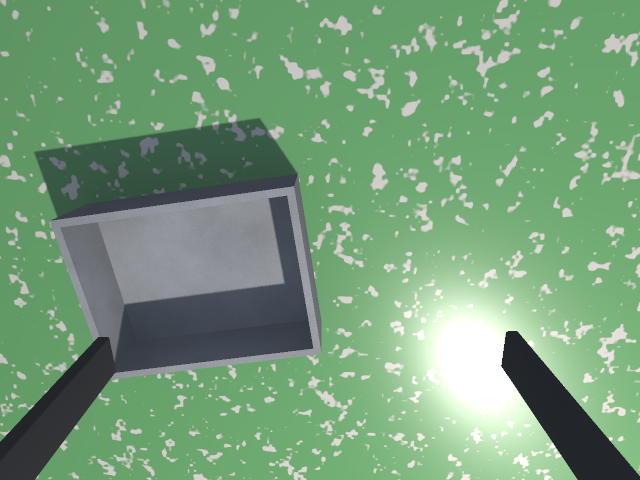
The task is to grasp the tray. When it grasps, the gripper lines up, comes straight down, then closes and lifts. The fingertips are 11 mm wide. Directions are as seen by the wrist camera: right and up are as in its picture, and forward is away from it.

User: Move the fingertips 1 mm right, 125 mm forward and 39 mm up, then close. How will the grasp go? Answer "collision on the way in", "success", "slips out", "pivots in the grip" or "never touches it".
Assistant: success

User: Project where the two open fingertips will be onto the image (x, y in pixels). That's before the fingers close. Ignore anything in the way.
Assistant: (226, 223) and (407, 221)

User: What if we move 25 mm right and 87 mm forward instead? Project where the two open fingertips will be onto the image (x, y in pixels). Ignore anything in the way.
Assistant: (259, 302) and (475, 299)

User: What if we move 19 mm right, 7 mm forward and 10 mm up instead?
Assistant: (195, 309) and (560, 303)

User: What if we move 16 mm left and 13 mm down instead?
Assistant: (52, 402) and (440, 397)
